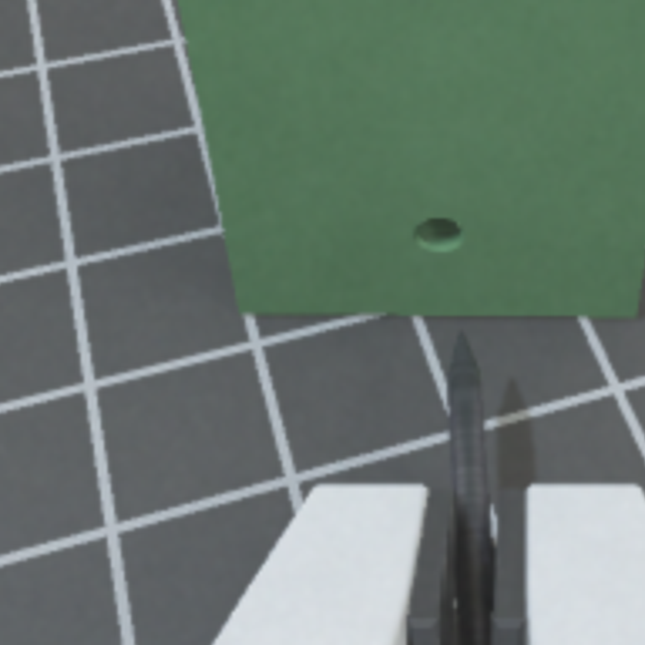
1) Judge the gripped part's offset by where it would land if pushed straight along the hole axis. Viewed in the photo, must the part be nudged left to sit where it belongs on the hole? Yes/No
Yes
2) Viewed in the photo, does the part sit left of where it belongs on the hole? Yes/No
No
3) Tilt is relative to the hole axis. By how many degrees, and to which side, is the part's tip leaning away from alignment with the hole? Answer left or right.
4 degrees, left
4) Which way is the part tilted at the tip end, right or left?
Left
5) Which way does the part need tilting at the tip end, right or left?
Right
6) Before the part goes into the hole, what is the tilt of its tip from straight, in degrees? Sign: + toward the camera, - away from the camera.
+3°
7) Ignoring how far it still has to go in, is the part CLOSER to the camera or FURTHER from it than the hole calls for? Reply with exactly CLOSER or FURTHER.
FURTHER
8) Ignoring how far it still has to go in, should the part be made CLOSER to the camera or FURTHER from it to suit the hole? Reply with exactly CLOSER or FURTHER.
CLOSER
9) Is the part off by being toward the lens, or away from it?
Away from the lens, 2.3 mm.
